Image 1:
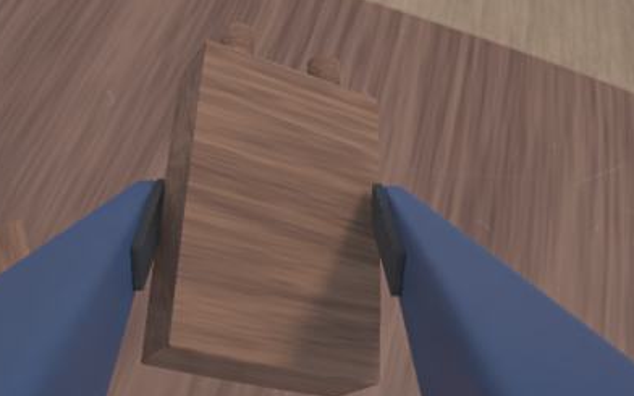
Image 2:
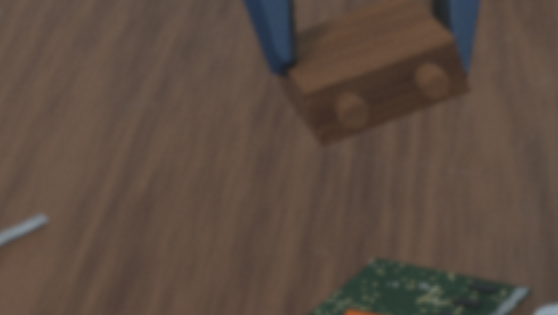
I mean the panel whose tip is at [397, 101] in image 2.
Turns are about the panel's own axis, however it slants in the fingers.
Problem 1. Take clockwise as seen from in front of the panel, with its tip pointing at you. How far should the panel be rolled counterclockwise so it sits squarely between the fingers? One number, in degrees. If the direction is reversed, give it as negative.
-26
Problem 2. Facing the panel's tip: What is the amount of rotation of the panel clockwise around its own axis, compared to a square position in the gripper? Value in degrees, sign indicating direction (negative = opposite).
-26
